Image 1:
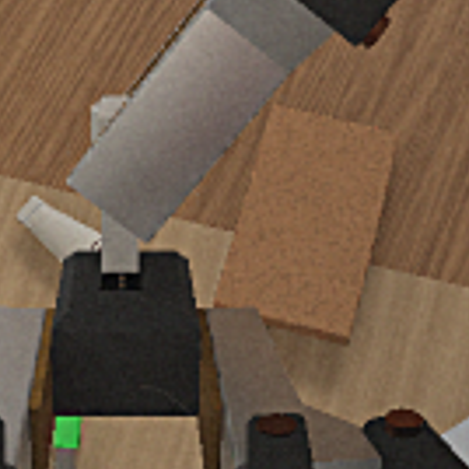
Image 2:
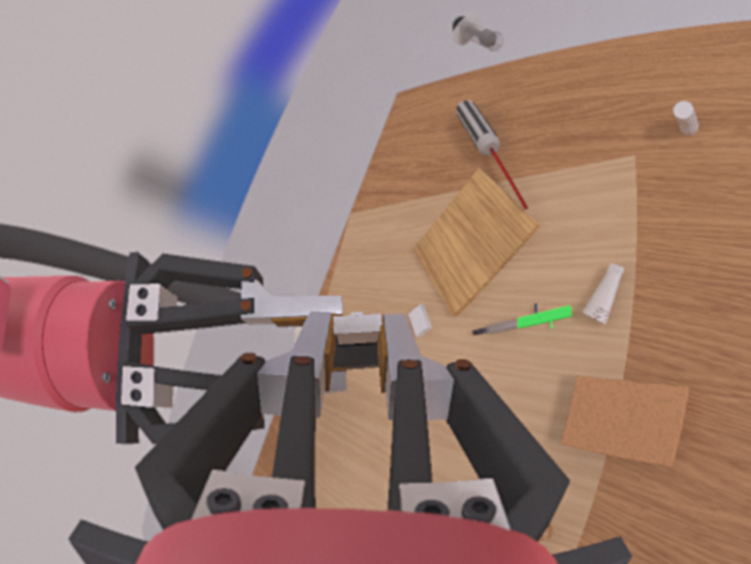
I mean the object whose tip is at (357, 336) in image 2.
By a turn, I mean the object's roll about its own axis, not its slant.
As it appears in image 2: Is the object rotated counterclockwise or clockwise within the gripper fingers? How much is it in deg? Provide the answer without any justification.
counterclockwise, 5°
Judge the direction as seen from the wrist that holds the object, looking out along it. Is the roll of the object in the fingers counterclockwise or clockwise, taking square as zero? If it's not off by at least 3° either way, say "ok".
counterclockwise
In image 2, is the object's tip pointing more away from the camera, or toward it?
away
